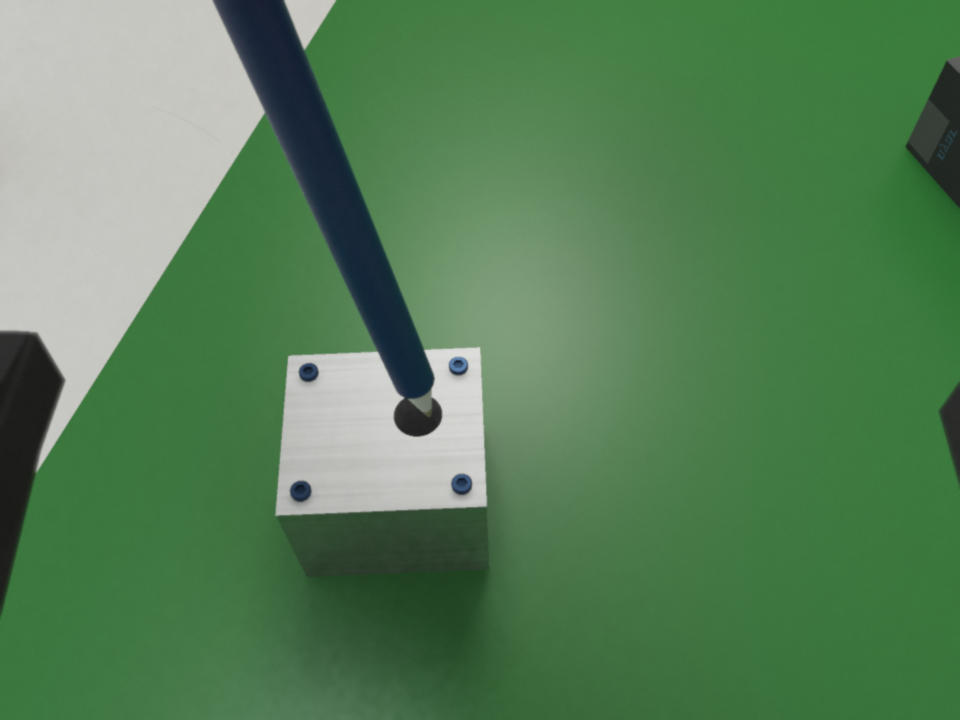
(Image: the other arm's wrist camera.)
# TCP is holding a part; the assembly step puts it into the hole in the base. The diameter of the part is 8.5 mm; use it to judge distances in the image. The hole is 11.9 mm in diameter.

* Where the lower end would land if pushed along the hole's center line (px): (435, 459)
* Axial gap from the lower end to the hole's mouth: 22 mm
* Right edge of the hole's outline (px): (442, 411)
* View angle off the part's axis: 34 degrees
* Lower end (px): (429, 415)
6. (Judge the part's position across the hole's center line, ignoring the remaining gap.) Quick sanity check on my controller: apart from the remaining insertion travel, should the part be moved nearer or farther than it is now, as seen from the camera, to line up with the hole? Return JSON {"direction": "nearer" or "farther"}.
{"direction": "farther"}
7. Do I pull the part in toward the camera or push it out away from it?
Push it out away from the camera, 13 mm.
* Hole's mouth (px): (418, 415)
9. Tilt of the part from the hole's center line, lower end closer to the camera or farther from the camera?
Closer
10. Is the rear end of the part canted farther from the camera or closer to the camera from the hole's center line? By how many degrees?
3 degrees farther
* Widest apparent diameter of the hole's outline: 49 px
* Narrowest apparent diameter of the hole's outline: 43 px
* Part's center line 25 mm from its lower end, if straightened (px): (420, 352)
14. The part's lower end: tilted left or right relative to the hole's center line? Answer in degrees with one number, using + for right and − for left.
8
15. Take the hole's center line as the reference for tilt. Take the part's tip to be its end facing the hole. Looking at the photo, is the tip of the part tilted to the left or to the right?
To the right.
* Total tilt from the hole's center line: 9 degrees
